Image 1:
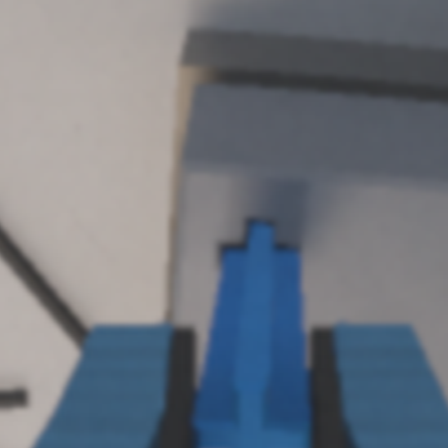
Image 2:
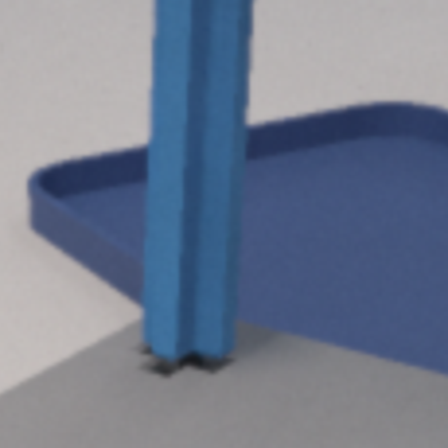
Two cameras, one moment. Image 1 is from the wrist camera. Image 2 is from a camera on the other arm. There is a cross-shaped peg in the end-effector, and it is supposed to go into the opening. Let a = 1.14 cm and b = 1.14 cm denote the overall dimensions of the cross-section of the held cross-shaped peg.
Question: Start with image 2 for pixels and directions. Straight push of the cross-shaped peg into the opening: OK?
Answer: Not yet. Tilt the cross-shaped peg's rear end 2° left and 7° closer to the camera, pivoting on its tip. Roll it 4° clockwise, as seen from its rear end. Move the cross-shaped peg 1 mm left. Then slide it straight in.

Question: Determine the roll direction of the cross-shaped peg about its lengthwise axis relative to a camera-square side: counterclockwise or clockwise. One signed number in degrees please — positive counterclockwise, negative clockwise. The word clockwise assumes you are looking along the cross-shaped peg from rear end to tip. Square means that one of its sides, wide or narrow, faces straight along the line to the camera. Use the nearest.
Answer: -30
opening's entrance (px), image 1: (257, 258)
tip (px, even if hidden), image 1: (262, 260)
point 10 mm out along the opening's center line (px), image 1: (258, 285)
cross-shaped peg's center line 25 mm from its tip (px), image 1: (259, 312)
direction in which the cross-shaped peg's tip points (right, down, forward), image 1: [0.03, -0.34, 0.94]
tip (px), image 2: (187, 349)
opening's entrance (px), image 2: (182, 354)
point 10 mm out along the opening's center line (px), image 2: (182, 279)
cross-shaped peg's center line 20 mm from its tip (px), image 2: (195, 189)
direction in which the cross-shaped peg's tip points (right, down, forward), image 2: [-0.01, 0.93, 0.37]
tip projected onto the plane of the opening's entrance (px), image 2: (187, 356)
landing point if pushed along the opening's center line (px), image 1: (262, 258)

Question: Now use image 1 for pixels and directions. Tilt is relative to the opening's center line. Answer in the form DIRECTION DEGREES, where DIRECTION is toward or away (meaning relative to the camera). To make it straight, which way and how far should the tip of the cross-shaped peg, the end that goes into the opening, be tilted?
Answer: toward 8

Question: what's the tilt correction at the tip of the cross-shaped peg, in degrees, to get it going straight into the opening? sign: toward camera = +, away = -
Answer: +8°
